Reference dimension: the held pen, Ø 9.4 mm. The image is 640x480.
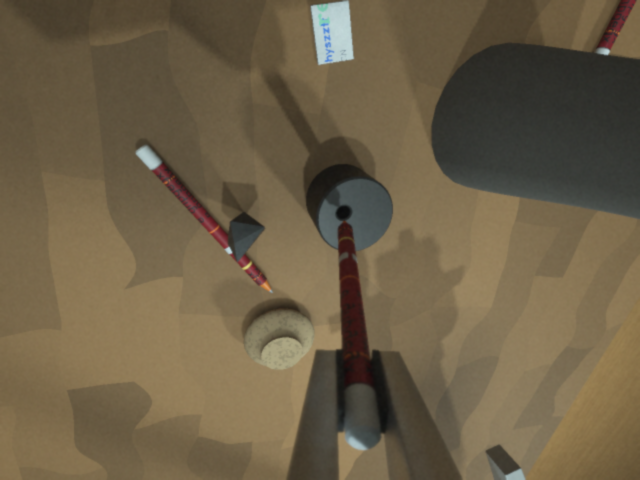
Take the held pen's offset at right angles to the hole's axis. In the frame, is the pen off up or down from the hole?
down
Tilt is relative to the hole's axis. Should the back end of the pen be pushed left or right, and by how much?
Right, 15°
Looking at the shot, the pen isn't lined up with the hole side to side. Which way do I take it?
Right
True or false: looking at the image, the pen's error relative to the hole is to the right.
False
